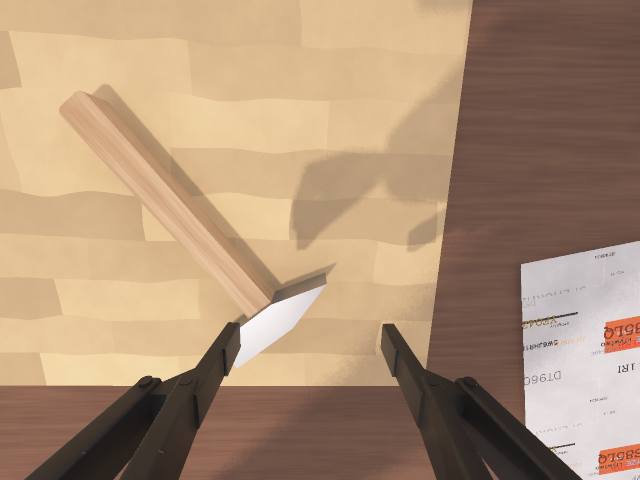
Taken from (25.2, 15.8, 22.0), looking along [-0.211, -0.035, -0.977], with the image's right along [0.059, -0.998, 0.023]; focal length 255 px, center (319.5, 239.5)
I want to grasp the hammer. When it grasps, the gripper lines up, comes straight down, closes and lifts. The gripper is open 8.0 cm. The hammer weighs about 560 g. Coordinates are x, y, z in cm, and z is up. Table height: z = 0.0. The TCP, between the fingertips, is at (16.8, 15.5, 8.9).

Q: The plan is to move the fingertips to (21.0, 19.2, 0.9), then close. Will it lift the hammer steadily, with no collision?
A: No

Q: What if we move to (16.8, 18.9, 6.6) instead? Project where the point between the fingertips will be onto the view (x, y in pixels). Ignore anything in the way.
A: (261, 312)

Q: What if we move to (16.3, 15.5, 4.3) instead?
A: (311, 305)

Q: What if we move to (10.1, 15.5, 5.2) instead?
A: (307, 386)

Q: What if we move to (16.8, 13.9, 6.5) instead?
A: (336, 314)

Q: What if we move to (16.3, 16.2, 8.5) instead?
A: (299, 338)

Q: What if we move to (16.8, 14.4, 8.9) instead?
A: (331, 336)
